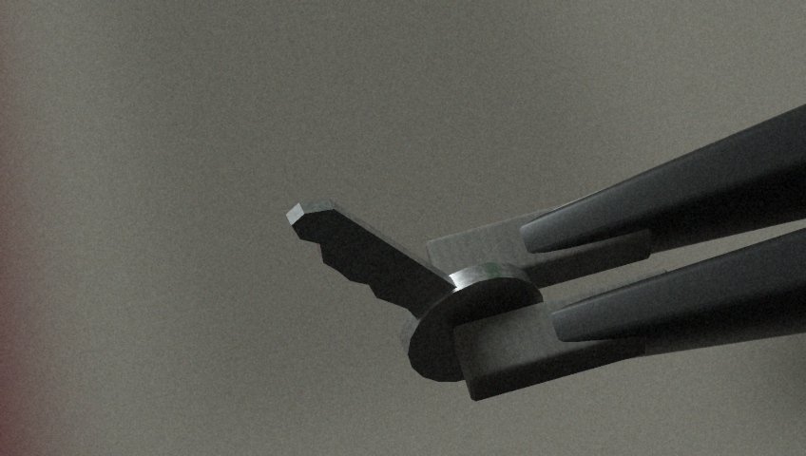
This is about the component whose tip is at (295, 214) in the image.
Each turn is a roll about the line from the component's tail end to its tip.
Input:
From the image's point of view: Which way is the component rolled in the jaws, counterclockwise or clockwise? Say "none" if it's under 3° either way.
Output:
Counterclockwise
